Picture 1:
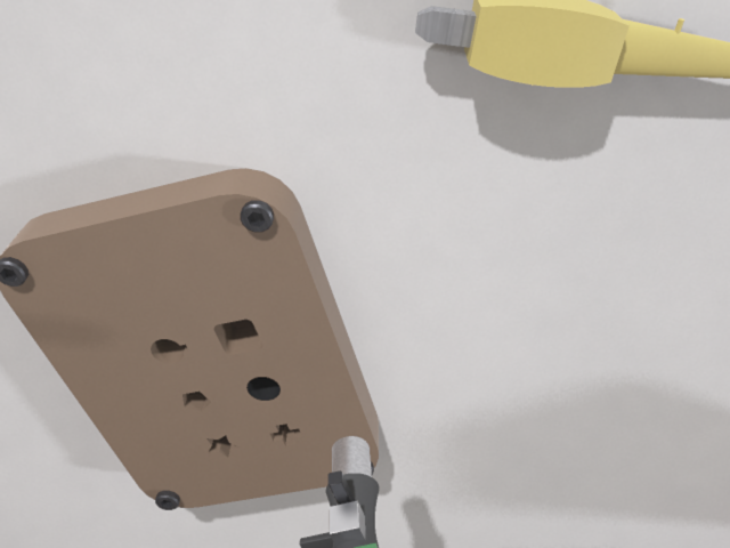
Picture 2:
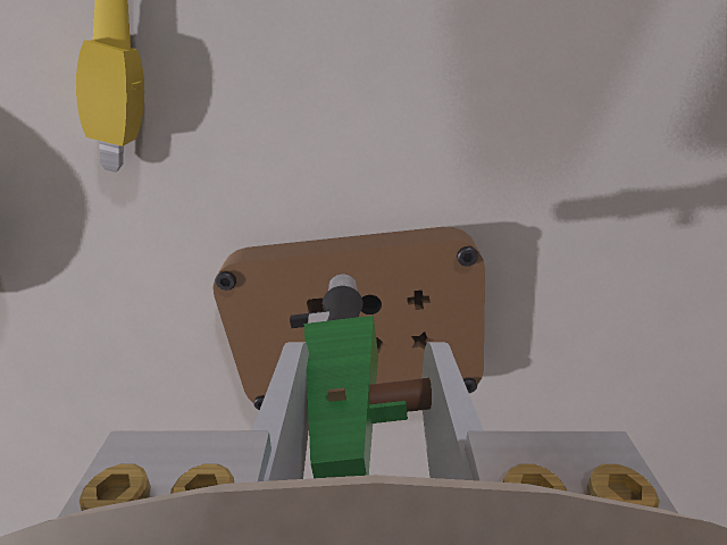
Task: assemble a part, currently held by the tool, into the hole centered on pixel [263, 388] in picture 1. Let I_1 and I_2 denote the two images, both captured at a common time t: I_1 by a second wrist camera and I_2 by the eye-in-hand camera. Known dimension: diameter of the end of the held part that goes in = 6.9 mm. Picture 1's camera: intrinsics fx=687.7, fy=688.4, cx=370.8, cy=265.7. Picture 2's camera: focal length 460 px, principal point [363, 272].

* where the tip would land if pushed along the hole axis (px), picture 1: [354, 355]
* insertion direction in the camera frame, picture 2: [0.00, -0.48, 0.88]
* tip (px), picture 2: [342, 286]
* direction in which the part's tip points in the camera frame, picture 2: [-0.03, -0.42, 0.91]
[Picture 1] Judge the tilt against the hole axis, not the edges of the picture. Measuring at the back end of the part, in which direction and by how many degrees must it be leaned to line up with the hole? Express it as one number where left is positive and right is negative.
+4.6°
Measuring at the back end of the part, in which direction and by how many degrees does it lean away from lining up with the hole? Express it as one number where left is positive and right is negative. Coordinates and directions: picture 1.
-4.6°
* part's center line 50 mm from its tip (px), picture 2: [340, 436]
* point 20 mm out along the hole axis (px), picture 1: [249, 461]
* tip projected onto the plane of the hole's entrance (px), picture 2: [346, 243]
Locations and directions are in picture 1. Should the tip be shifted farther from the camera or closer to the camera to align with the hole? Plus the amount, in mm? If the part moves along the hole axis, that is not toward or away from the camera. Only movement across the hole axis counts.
farther, 13 mm
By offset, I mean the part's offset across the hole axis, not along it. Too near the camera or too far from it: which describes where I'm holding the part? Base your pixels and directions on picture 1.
Too near the camera.
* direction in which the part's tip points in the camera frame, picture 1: [-0.07, -0.59, 0.80]
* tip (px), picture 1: [350, 448]
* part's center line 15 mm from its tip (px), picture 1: [354, 520]
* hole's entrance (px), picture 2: [369, 304]
